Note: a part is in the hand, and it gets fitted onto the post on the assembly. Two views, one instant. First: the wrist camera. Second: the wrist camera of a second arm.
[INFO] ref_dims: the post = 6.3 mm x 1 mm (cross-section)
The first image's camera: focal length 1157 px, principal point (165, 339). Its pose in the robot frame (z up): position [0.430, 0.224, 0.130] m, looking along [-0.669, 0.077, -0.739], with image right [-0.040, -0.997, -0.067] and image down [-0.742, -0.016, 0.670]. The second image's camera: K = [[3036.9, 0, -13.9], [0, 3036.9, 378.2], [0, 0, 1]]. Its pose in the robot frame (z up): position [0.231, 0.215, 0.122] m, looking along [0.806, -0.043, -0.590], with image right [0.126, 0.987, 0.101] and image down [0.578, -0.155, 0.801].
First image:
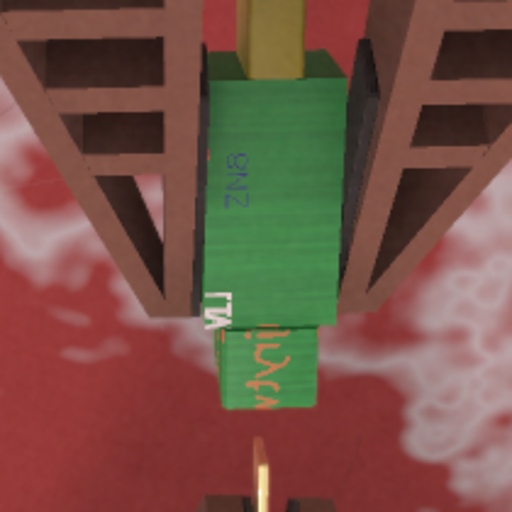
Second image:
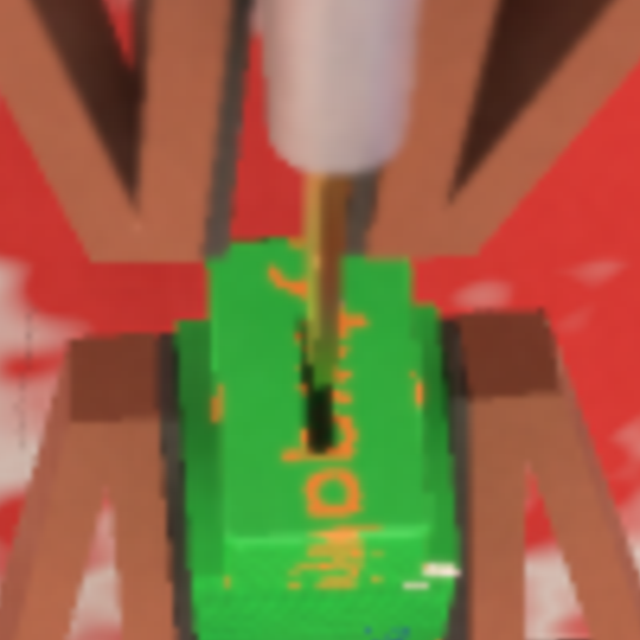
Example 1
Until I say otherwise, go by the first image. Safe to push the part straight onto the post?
Yes. It's lined up and straight, so guide it straight on.
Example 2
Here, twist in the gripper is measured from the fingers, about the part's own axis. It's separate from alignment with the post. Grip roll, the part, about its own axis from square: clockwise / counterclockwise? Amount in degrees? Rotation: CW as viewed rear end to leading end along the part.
0°
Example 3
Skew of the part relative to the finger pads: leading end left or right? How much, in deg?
0°
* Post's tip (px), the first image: (260, 449)
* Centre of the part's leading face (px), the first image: (262, 376)
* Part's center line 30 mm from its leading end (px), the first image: (267, 92)
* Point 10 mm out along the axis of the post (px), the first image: (262, 367)
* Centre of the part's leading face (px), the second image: (317, 383)
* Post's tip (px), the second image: (319, 317)
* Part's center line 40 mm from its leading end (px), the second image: (308, 599)
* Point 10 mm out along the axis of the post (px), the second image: (316, 390)
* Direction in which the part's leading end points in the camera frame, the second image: [-0.09, -0.32, -0.94]
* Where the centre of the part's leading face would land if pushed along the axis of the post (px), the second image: (319, 317)
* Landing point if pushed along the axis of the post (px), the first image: (260, 449)
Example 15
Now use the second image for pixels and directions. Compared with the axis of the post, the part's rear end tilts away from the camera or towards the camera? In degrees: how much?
0°
